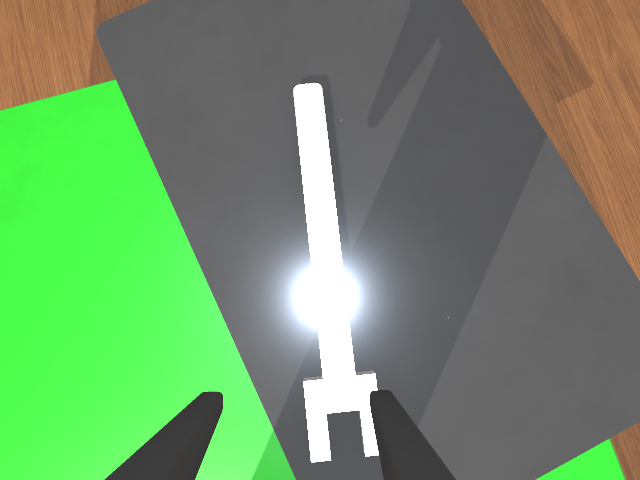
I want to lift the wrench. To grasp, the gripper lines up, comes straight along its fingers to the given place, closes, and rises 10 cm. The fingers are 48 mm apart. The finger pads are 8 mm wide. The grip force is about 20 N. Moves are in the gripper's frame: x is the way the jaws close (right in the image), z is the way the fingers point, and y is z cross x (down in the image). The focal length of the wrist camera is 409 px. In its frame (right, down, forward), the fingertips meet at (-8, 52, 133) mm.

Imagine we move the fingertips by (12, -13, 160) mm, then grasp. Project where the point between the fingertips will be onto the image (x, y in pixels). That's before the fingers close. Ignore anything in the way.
(328, 274)

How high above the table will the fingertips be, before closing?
8 mm

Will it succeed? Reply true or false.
true

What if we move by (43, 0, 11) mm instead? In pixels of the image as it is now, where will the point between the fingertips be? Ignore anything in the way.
(420, 384)

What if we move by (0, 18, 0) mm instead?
(298, 453)

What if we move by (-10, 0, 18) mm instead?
(273, 376)

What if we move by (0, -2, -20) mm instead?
(291, 429)

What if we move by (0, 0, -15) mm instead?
(292, 426)

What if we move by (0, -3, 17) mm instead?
(299, 369)

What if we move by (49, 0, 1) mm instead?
(446, 398)
